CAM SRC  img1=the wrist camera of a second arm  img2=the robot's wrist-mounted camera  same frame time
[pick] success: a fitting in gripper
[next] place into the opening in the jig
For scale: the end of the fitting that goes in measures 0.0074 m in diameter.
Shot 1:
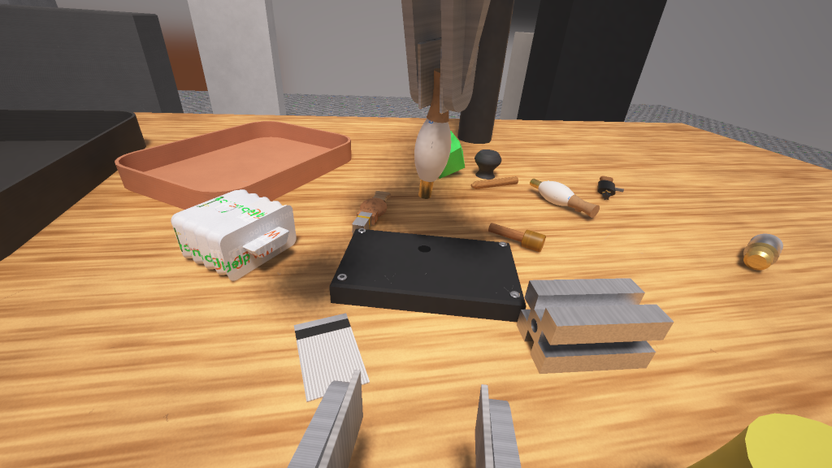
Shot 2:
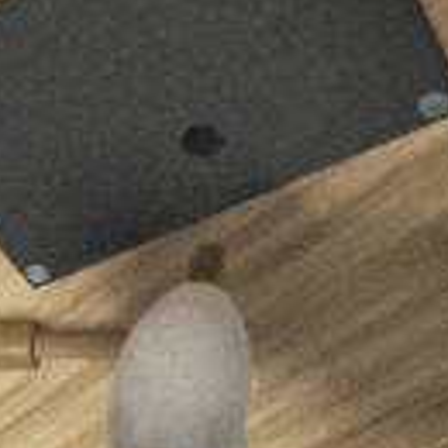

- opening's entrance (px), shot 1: (424, 248)
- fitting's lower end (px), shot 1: (424, 195)
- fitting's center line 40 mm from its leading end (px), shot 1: (436, 128)
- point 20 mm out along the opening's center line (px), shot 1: (426, 220)
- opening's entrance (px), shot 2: (202, 141)
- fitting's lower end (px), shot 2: (213, 260)
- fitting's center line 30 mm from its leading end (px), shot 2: (179, 397)
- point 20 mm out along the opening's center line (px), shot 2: (197, 202)
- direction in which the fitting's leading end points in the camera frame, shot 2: [0.24, -0.48, 0.84]
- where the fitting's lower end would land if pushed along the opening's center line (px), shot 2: (219, 144)
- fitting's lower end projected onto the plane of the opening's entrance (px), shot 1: (420, 246)

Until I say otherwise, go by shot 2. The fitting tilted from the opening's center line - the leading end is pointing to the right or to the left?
right

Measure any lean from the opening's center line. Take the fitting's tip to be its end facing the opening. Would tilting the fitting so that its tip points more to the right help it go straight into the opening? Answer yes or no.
no

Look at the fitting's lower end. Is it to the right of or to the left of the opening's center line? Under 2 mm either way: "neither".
right

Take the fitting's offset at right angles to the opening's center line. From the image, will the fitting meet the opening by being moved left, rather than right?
Yes

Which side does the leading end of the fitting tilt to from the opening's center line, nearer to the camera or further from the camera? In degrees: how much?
further, 2°

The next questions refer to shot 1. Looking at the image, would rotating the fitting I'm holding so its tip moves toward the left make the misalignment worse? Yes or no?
Yes
